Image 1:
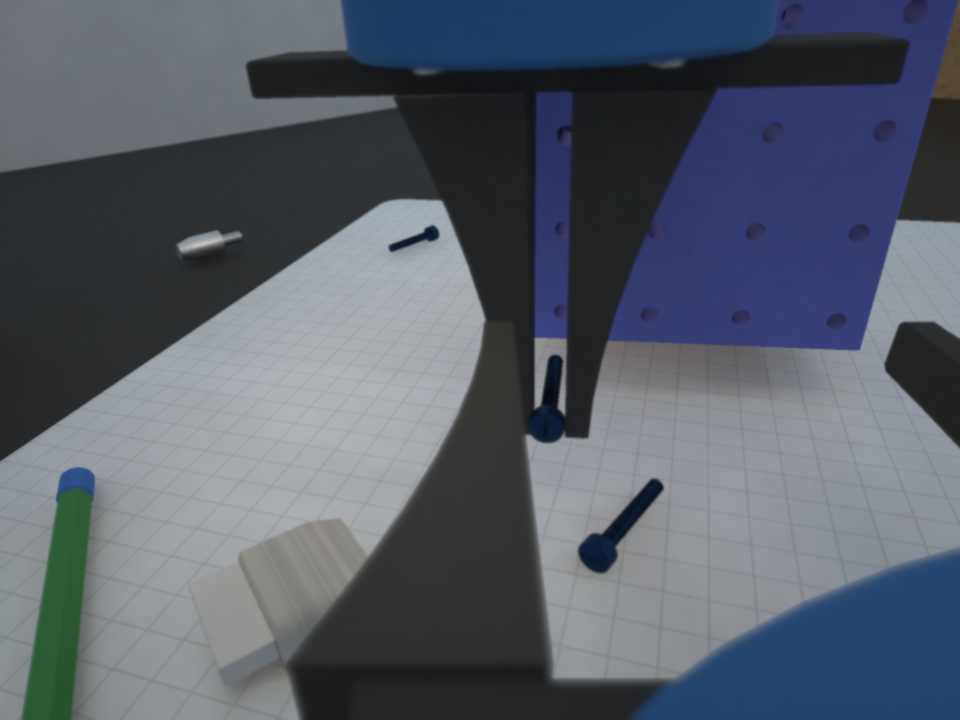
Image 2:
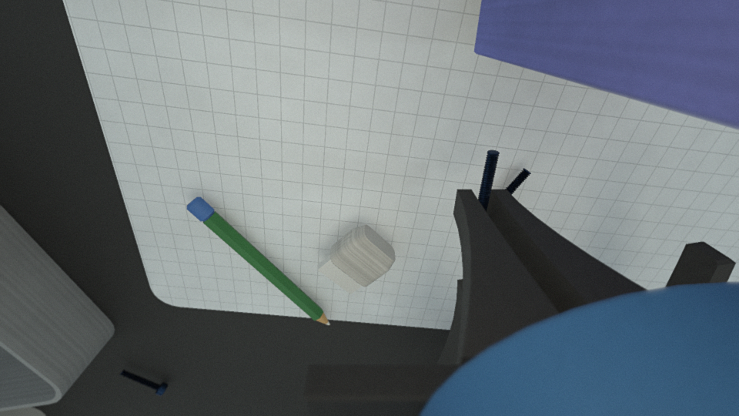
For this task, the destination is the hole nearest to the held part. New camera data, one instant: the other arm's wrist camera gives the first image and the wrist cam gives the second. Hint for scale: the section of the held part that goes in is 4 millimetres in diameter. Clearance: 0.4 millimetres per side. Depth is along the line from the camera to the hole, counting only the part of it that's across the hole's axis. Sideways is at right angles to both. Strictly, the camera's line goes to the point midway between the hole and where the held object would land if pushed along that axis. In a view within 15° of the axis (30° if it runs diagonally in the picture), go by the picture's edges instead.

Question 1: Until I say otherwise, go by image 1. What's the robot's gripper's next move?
It's lined up and straight, so push it straight in.
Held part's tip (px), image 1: (555, 360)
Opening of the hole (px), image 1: (562, 312)
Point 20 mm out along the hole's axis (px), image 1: (557, 345)
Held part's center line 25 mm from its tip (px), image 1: (547, 418)
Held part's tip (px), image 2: (493, 151)
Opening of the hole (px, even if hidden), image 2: (513, 56)
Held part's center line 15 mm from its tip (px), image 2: (485, 192)
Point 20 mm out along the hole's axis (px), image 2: (498, 126)
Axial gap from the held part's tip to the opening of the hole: 28.4 mm
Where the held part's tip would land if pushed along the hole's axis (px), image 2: (513, 56)
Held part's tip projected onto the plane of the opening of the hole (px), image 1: (562, 312)
